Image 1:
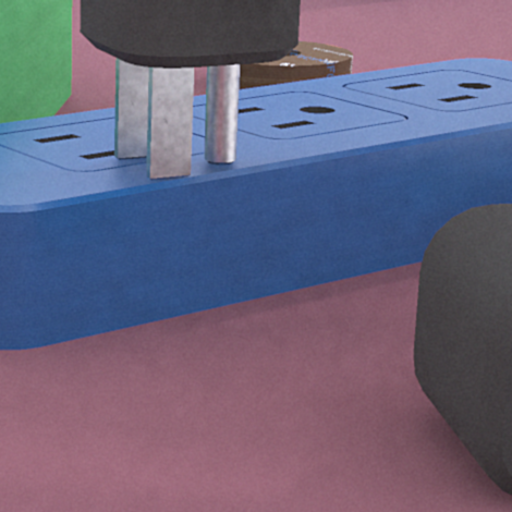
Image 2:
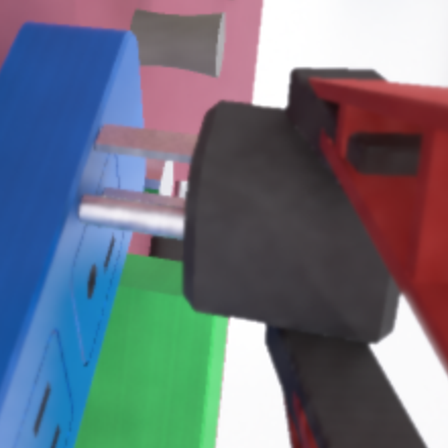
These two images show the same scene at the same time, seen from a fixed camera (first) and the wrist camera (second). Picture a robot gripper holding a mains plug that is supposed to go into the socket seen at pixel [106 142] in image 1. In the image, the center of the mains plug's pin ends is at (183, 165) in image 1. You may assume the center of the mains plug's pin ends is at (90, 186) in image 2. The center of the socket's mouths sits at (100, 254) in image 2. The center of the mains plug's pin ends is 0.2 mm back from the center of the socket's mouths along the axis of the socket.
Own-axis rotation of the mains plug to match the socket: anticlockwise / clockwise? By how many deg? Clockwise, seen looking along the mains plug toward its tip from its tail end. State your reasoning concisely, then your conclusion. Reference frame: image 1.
Across its tip, its midline runs from (132, 169) to (233, 160)
Matched to the socket, that would run from (139, 172) to (226, 157)
So it's rolled about 14° clockwise
So: anticlockwise, 14 degrees
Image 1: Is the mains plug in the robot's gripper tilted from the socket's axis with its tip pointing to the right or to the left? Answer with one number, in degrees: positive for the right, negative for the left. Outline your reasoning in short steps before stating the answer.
Tip at (183, 165)
20 mm back along its center line: (187, 30)
If it were straight, that would be at (187, 30)
The difference has a component of 0.0 px to the right
At about 6.95 px/mm, that's 0.0 / 6.95 = 0.0 mm
Its tail end leans asin(0.0 / 20) = 0° that way
So: 0
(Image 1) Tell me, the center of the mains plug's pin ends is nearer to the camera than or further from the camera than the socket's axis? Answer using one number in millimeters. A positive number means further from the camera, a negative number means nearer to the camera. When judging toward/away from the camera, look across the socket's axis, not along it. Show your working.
Image 1: tip at (183, 165), socket at (106, 142)
Image 2: tip at (90, 186), socket at (100, 254)
Let g be the gap along the axis, d the offset away from image 1's camera, and s the offset to the right in image 1
s ≈ 11.7 mm
In image 1 it looks -3.2 mm out along the axis: 0.97 g + 0.23 d - 0.01 s = -3.2
In image 2 it looks -10.3 mm across the axis (down is positive): 0.95 d + 0.3 s = -10.3
Solving: g = 0.3 mm, d = -14.5 mm
So: -14.5
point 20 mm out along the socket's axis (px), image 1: (108, 14)
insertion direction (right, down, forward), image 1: [0.00, 0.94, 0.33]
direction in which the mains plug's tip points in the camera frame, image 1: [0.00, 0.94, 0.33]
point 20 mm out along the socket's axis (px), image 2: (214, 273)
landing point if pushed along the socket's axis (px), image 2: (89, 186)
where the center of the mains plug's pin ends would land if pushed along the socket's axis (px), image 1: (183, 166)
